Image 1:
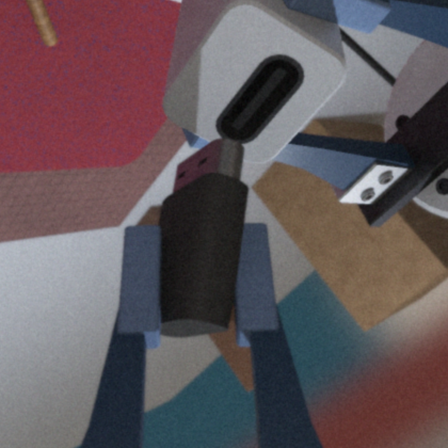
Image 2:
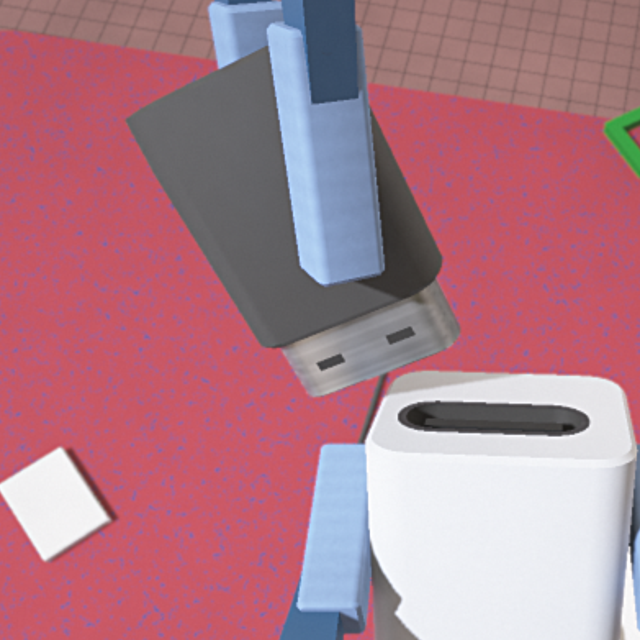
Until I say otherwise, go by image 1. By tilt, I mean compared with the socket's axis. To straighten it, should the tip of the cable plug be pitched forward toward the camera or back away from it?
The tip should be pitched back away from the camera.

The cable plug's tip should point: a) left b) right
a

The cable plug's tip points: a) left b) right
b

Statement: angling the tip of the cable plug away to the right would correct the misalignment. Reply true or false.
false

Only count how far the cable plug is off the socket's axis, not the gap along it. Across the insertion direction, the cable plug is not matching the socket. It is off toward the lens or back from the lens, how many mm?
Back from the lens, 10 mm.

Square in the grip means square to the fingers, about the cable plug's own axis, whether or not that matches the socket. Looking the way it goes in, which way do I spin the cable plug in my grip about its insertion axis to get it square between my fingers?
Counterclockwise

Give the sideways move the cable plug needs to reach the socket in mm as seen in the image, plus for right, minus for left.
+9 mm

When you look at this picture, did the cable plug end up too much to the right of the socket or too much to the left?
left
